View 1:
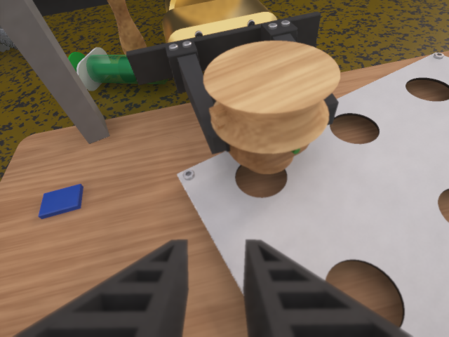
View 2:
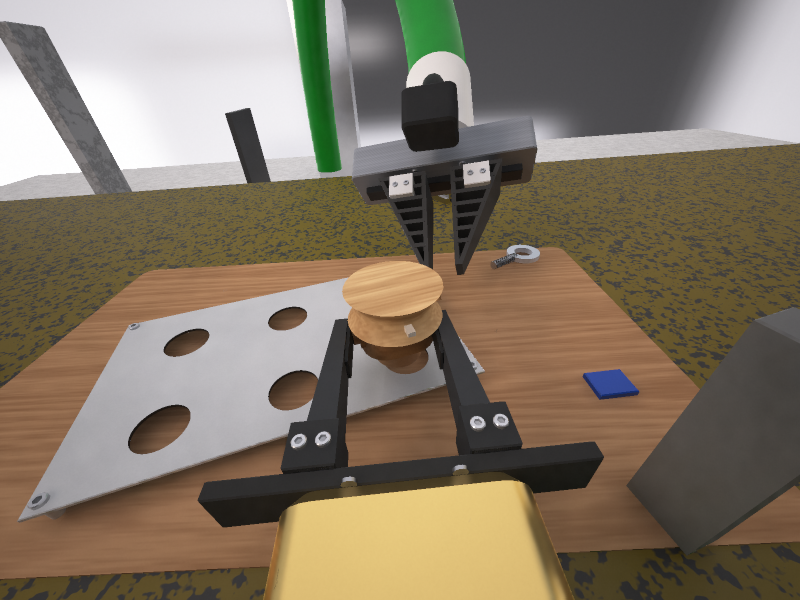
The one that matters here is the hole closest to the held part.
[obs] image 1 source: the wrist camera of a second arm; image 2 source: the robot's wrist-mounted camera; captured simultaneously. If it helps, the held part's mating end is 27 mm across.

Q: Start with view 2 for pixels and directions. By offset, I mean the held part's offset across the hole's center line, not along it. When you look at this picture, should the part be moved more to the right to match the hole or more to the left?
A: right
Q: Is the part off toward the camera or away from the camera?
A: toward the camera
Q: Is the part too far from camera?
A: No
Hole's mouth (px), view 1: [260, 176]
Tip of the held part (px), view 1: [266, 154]
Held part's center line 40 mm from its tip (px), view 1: [268, 83]
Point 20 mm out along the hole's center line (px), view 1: [261, 149]
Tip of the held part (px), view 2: [397, 350]
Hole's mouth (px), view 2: [405, 356]
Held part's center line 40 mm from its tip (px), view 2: [393, 293]
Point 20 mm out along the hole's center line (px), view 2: [404, 331]
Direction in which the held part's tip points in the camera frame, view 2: [0.05, 0.81, 0.58]
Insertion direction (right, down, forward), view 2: [0.05, 0.81, 0.58]
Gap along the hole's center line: 10 mm
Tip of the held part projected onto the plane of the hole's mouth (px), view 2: [398, 363]
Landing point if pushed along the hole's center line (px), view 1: [266, 167]
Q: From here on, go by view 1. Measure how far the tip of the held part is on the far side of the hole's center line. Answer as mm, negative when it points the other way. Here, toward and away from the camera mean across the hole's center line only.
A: 6
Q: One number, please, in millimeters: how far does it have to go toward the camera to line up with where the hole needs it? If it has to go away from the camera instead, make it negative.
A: +6 mm
